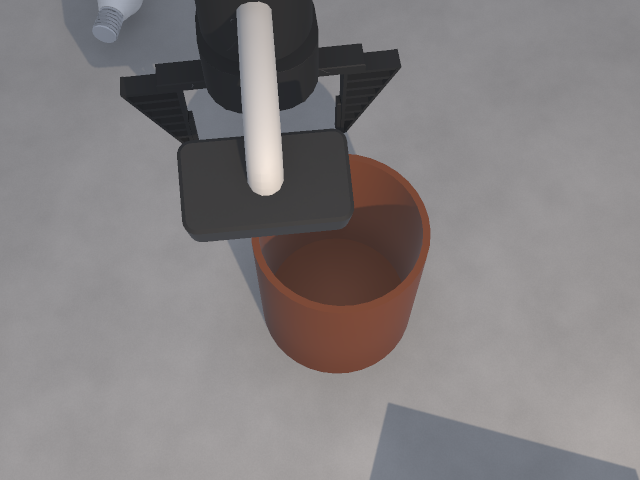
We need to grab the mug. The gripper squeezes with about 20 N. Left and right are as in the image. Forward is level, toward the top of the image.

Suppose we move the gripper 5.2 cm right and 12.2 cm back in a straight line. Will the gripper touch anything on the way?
Yes.
